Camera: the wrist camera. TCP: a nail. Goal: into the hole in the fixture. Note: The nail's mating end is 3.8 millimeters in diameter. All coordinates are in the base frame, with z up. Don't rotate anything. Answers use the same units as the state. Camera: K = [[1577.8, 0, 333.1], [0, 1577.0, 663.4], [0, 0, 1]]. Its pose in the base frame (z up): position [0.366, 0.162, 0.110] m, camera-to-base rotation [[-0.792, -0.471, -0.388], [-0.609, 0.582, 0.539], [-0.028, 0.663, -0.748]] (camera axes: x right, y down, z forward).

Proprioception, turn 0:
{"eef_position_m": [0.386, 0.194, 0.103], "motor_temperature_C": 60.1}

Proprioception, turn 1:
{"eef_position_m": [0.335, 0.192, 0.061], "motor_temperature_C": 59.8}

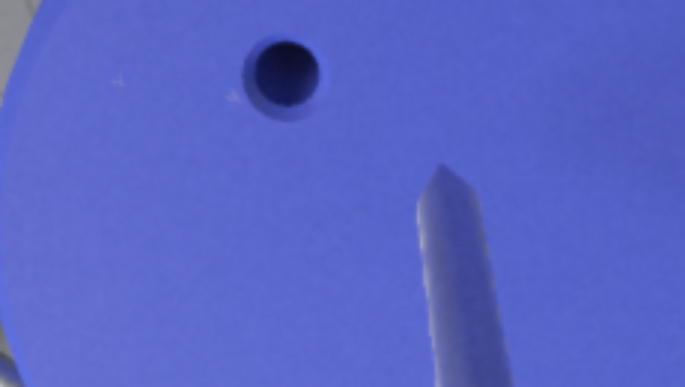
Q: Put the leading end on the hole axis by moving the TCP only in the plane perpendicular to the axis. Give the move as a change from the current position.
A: [0.010, 0.004, 0.000]
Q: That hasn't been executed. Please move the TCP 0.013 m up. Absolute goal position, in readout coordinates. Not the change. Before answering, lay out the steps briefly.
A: Now at [0.335, 0.192, 0.061]
Move by [0.000, 0.000, 0.013]
x: 0.335 + 0.000 = 0.335
y: 0.192 + 0.000 = 0.192
z: 0.061 + 0.013 = 0.074
Final answer: [0.335, 0.192, 0.074]
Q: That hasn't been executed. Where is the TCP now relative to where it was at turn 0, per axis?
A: [-0.051, -0.002, -0.042]
